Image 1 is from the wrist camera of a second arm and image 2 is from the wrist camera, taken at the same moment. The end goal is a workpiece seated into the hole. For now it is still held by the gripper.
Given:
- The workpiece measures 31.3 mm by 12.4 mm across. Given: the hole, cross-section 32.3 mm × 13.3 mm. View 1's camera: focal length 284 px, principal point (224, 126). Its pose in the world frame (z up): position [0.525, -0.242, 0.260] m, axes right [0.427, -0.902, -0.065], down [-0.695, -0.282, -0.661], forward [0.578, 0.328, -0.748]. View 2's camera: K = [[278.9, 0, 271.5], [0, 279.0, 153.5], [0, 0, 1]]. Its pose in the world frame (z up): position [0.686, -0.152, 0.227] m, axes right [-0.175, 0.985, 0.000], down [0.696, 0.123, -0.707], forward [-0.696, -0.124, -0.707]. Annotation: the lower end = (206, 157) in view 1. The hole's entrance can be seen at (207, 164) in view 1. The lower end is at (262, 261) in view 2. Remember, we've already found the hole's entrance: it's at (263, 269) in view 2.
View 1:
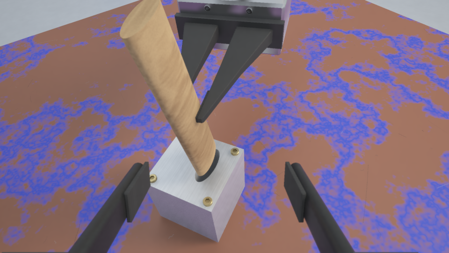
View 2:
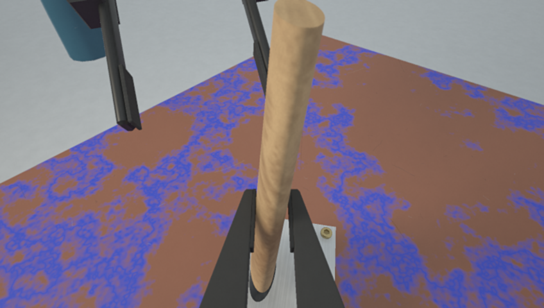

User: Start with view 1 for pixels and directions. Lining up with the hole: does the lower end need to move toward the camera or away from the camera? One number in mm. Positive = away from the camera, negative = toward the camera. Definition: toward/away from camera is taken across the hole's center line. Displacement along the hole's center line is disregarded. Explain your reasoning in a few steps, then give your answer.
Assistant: View 1: lower end at (206, 157), hole at (207, 164)
View 2: lower end at (262, 261), hole at (263, 269)
Let g be the gap along the axis, d the offset away from view 1's camera, and s the offset to the right in view 1
s ≈ 0.0 mm
In view 1 it looks 5.7 mm out along the axis: 0.57 g + 0.82 d = 5.7
In view 2 it looks 4.0 mm out along the axis: 0.38 g - 0.85 d - 0.35 s = 4.0
Solving: g = 10.2 mm, d = -0.1 mm
Final answer: 0.1
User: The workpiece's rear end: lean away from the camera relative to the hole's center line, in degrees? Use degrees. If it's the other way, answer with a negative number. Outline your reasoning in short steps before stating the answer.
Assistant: If it were straight, the workpiece would be seen about 36° from end-on
It's seen about 34° from end-on
Its rear end leans 36 - 34 = 2° toward the camera, so its lower end points away from the camera
Final answer: -2
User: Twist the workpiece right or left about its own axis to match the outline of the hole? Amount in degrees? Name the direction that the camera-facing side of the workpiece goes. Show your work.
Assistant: Across its lower end, its midline runs from (198, 156) to (213, 158)
Matched to the hole, that would run from (199, 154) to (213, 159)
So it's rolled about 10° right
Final answer: Left, 10°
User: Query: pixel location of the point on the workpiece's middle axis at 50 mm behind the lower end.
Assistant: (186, 115)
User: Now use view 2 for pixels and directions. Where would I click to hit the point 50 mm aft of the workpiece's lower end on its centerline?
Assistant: (272, 194)
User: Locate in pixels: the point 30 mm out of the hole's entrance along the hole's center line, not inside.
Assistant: (261, 243)
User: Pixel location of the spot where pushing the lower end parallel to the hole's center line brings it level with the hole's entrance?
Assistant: (263, 269)
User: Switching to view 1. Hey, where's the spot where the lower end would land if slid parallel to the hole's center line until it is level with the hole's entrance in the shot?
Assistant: (207, 164)
